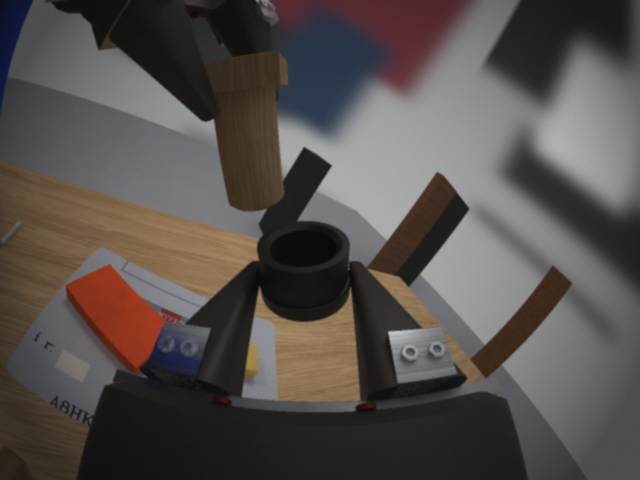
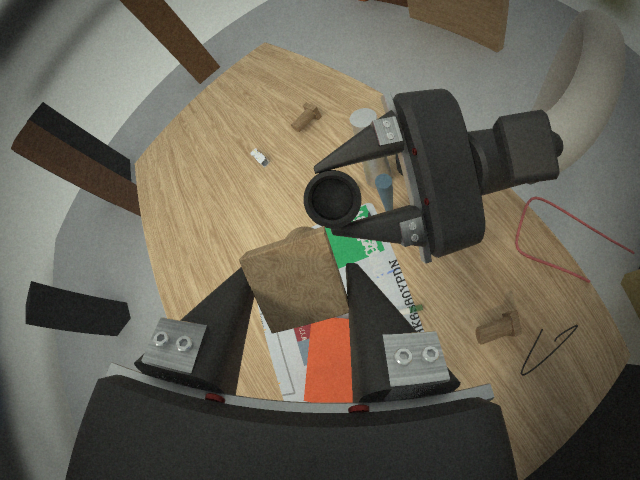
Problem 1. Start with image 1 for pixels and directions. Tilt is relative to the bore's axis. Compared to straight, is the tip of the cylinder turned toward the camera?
No
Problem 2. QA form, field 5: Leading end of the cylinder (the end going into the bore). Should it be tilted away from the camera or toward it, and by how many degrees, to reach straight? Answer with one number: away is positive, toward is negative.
-2.1°
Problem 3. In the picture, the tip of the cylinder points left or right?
right
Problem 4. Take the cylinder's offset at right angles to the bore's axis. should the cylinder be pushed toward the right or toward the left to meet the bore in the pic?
toward the right
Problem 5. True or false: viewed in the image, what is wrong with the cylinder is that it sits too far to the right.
False
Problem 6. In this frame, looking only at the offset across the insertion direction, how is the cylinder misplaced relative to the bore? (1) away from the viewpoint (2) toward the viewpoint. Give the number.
1
